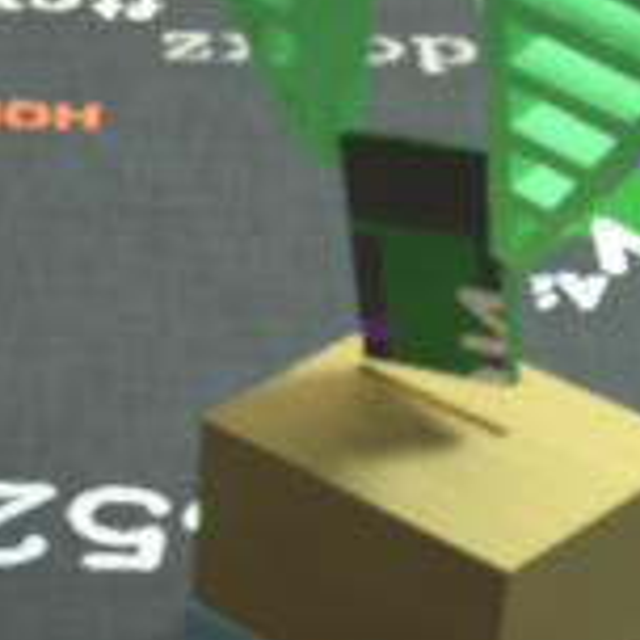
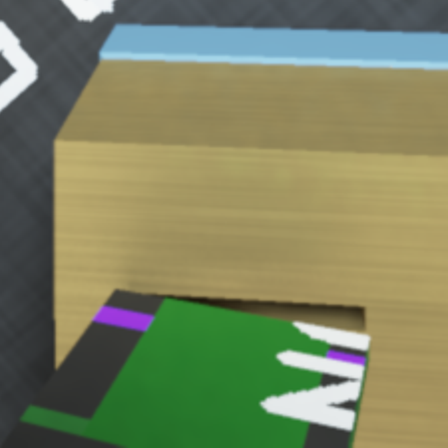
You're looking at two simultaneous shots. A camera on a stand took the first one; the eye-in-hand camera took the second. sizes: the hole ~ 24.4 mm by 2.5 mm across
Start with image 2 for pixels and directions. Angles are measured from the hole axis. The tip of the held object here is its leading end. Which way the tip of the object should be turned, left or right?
It should be turned to the left.
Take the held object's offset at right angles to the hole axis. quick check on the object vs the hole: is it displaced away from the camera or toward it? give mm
toward the camera, 1 mm
